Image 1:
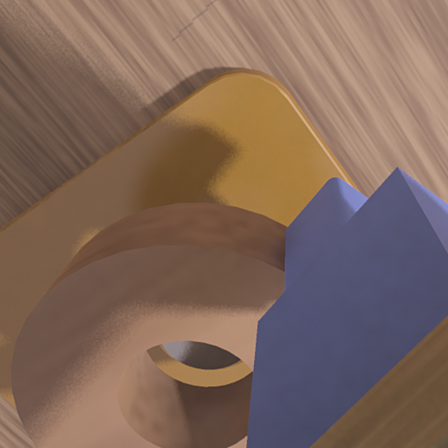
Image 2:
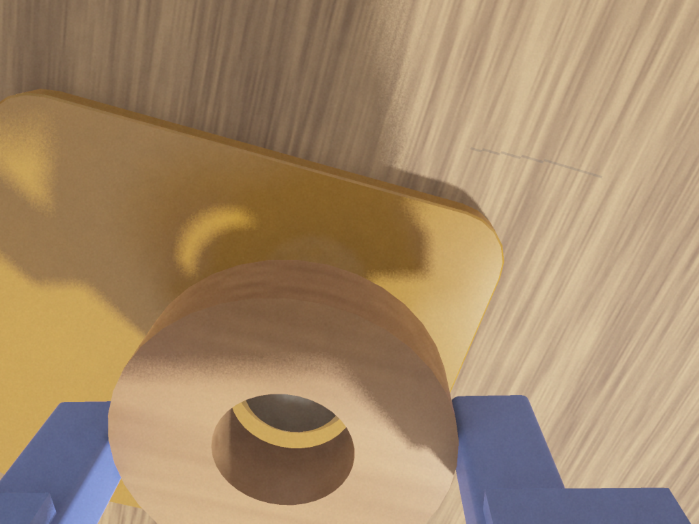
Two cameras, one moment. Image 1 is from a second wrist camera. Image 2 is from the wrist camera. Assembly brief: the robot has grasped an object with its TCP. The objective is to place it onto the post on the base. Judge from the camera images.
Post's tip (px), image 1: (206, 330)
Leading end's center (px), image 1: (205, 338)
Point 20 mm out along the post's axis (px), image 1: (183, 426)
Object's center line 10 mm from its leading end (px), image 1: (194, 381)
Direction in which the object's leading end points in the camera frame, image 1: [0.00, -0.30, 0.95]
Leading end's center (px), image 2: (292, 399)
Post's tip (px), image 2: (293, 392)
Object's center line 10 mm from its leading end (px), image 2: (285, 437)
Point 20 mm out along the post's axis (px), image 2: (278, 473)
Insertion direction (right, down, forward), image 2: [0.03, -0.41, 0.91]
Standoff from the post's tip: 2 mm
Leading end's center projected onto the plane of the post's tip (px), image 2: (294, 392)
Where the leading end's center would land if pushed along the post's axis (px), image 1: (206, 330)
